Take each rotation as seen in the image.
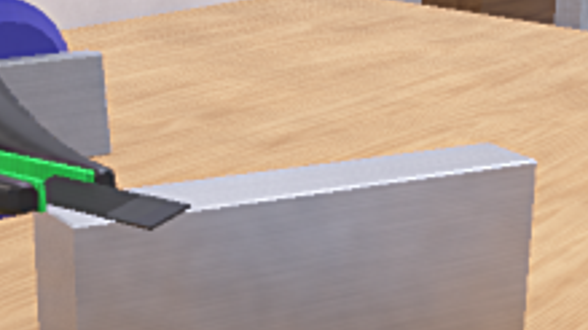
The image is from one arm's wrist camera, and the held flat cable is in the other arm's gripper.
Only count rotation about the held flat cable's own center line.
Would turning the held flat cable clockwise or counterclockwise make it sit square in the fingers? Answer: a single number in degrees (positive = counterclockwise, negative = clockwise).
-15
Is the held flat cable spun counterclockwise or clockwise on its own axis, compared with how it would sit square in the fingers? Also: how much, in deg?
counterclockwise, 15 degrees
